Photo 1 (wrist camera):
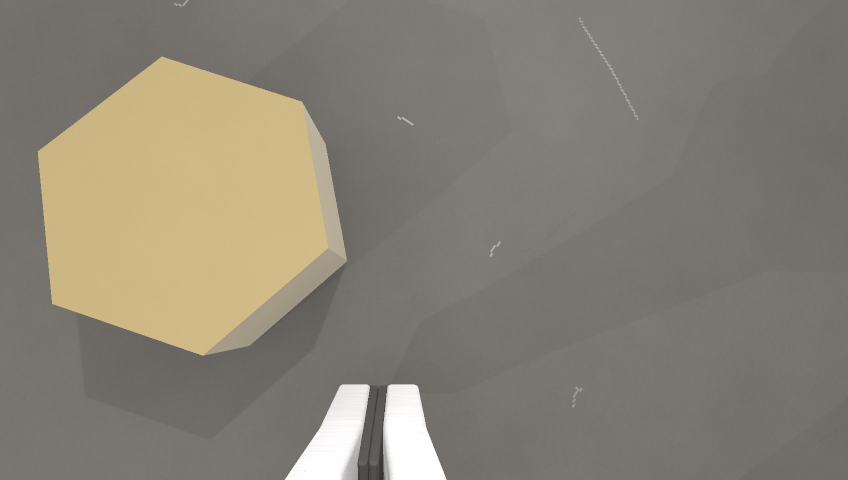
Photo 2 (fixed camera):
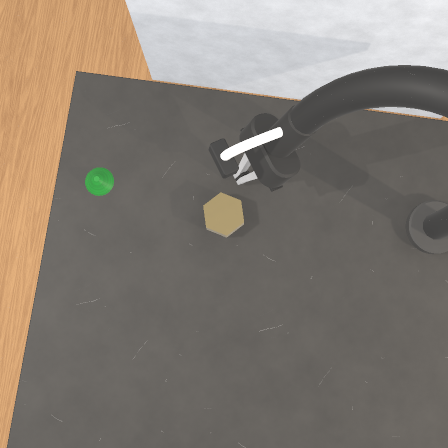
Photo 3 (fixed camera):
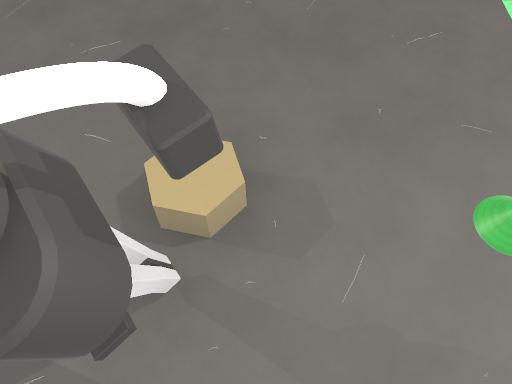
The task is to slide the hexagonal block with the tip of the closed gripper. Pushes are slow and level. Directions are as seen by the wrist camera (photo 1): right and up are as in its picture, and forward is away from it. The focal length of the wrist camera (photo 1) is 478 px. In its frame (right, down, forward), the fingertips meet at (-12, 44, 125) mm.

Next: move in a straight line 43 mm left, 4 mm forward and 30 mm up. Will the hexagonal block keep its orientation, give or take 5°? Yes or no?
No
